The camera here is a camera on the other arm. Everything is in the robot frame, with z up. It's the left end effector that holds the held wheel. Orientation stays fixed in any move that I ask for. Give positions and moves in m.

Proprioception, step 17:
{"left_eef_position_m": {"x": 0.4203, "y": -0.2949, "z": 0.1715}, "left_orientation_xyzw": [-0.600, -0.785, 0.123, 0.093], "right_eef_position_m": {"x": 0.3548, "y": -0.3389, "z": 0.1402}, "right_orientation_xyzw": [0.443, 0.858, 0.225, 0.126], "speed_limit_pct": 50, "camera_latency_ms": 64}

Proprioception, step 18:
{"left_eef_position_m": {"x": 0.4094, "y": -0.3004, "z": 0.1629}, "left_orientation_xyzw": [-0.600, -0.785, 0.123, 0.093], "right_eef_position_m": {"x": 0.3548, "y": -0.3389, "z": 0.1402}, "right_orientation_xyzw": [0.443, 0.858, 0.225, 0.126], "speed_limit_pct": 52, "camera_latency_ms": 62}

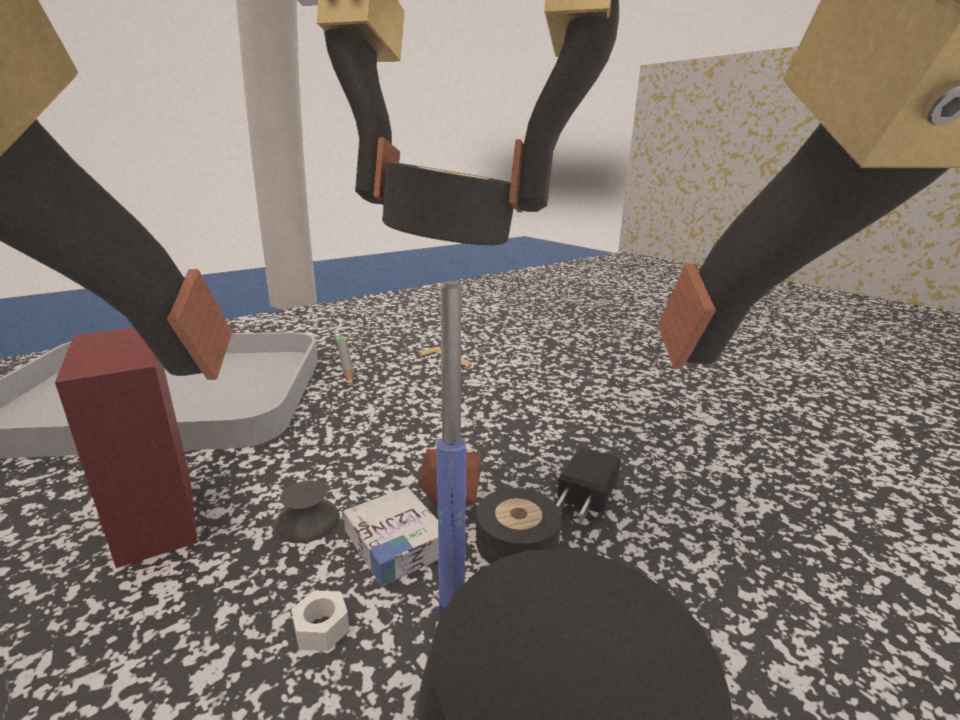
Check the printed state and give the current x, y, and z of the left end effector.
{"x": 0.4094, "y": -0.3004, "z": 0.1629}
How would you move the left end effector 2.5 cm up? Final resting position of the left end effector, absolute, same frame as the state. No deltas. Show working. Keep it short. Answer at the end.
Now at {"x": 0.4094, "y": -0.3004, "z": 0.1629}
Move by {"x": 0.0000, "y": 0.0000, "z": 0.0250}
x: 0.4094 + 0.0000 = 0.4094
y: -0.3004 + 0.0000 = -0.3004
z: 0.1629 + 0.0250 = 0.1879
Answer: {"x": 0.4094, "y": -0.3004, "z": 0.1879}
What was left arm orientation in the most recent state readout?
[-0.600, -0.785, 0.123, 0.093]
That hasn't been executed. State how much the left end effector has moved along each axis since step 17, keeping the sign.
{"x": -0.0109, "y": -0.0055, "z": -0.0086}
